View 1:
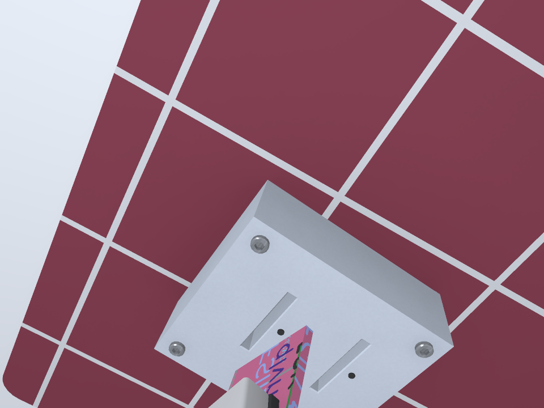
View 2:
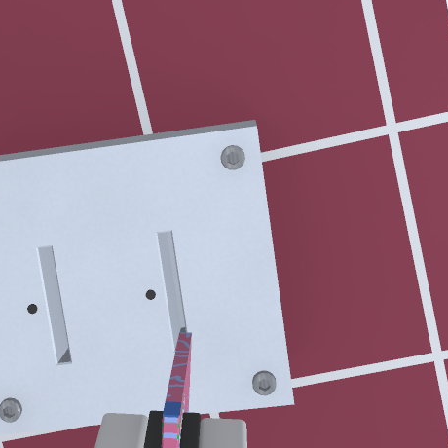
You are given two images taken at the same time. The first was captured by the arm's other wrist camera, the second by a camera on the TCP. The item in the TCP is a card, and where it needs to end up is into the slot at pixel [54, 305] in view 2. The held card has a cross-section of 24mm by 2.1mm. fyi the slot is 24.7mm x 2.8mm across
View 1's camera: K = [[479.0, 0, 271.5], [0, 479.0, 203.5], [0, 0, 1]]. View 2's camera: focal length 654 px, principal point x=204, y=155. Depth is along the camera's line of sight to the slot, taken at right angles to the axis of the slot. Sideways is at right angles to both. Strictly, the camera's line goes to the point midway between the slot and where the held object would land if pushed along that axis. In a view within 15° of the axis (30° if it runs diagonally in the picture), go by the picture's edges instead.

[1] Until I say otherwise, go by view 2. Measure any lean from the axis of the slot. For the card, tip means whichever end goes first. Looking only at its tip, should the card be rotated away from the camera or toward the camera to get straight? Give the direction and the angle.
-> Toward the camera, 4°
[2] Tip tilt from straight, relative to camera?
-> 4° away from the camera.
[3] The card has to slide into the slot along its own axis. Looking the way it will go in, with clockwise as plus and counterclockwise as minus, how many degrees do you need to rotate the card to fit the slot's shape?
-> -10°
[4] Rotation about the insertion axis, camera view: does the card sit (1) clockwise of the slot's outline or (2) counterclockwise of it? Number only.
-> 1
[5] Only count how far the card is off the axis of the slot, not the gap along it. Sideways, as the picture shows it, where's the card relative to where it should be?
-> Too far right
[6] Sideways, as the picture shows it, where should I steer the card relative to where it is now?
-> Further left
